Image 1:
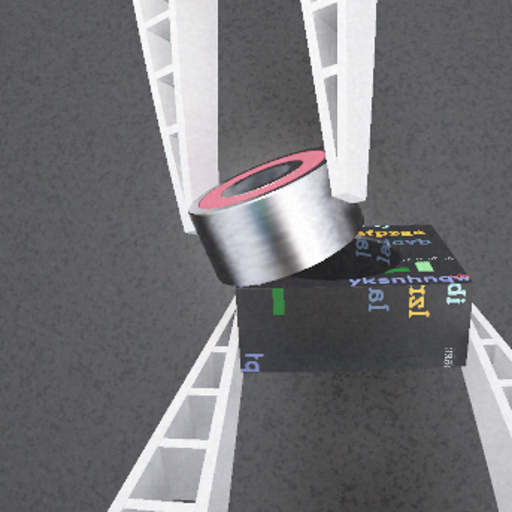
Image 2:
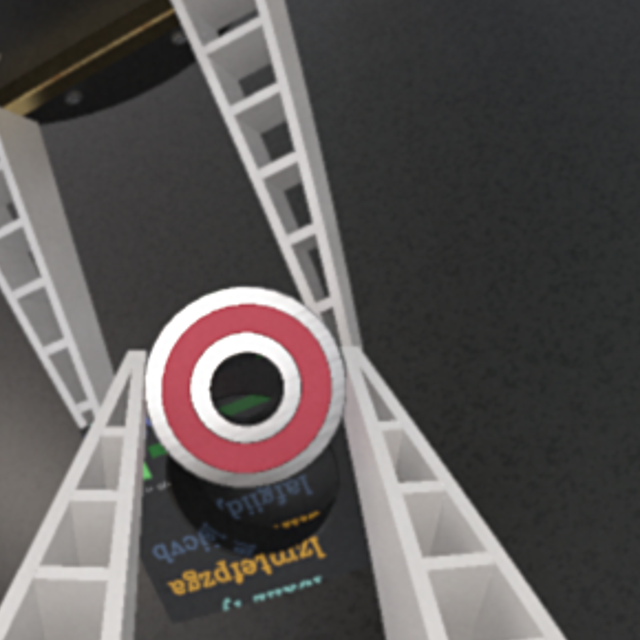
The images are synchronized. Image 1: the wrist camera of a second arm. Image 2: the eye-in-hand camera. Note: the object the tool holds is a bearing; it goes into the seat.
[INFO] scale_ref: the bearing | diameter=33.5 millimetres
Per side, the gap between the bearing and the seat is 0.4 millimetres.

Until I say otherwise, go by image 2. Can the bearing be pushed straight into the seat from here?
Not yet. Swing the bearing's rear end 17 degrees to the left and 11 degrees toward the bottom of the picture, pivoting on its leading end. Shift the bearing 22.0 mm toward the bottom of the picture. Then push it straight in.
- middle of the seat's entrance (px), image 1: (331, 254)
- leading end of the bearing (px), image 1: (289, 245)
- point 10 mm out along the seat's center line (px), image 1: (331, 215)
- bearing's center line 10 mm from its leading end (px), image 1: (272, 202)
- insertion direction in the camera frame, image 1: [0.02, 0.97, 0.23]
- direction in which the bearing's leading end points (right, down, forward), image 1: [0.36, 0.90, 0.25]
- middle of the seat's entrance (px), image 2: (250, 478)
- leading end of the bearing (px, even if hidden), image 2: (241, 383)
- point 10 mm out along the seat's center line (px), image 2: (237, 496)
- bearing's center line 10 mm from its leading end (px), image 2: (244, 386)
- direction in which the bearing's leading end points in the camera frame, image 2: [0.05, 0.15, 0.99]
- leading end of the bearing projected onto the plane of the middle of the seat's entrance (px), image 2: (252, 372)
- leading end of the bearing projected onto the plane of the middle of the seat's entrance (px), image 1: (291, 284)
